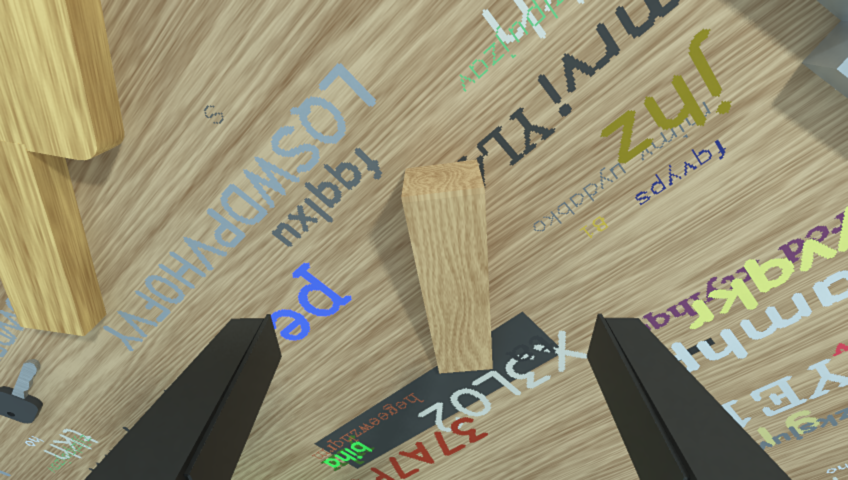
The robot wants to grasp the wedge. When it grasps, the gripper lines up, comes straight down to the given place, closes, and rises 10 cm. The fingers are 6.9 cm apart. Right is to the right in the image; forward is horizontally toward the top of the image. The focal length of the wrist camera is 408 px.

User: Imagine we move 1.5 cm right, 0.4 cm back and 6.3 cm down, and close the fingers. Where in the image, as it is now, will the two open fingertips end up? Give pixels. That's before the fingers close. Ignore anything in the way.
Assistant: (378, 218) and (572, 216)

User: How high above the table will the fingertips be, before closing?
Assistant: 1.3 cm

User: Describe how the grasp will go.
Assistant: It's held firmly, and lifts cleanly.
